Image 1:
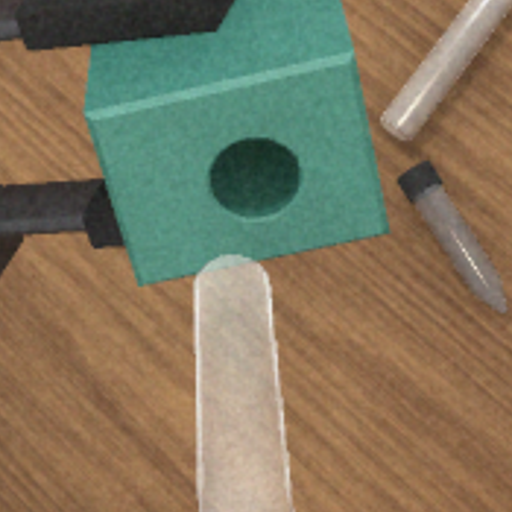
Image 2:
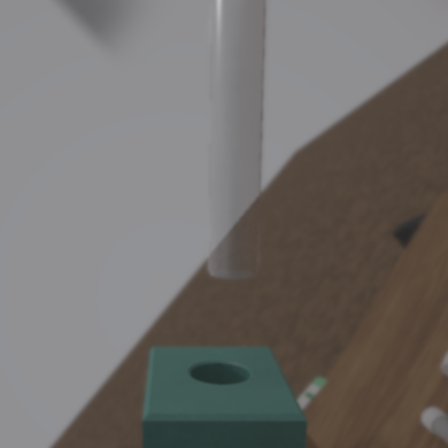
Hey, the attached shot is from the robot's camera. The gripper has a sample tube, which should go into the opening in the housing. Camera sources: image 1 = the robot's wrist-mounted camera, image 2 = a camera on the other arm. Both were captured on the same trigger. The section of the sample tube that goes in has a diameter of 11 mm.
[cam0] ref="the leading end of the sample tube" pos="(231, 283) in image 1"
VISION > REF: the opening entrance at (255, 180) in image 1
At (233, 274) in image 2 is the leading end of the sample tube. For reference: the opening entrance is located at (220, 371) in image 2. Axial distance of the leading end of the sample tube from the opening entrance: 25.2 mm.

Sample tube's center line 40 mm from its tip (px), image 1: (242, 461)
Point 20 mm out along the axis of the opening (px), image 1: (262, 246)
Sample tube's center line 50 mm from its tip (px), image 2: (237, 27)
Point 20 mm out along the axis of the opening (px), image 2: (222, 291)
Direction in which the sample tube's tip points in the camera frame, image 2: [0.01, 0.97, 0.25]
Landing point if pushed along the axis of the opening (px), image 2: (230, 380)
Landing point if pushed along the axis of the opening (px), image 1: (226, 197)

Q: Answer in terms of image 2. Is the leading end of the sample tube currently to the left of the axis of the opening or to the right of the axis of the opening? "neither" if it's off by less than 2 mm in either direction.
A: Right

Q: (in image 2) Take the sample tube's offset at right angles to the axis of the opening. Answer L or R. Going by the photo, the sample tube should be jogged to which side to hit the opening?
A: L

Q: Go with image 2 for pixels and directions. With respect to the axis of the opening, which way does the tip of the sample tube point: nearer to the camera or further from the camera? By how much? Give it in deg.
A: 0°

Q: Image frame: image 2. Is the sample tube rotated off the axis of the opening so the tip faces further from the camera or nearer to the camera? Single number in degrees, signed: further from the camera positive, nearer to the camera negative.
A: 0

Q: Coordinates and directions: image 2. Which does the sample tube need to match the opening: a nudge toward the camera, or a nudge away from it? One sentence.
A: It needs a nudge away from the camera.

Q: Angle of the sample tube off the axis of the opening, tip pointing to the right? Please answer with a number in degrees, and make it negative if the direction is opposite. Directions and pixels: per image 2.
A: 1

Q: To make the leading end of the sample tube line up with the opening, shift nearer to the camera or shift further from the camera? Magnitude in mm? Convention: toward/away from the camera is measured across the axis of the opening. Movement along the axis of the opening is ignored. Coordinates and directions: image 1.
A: Nearer, 2.7 mm
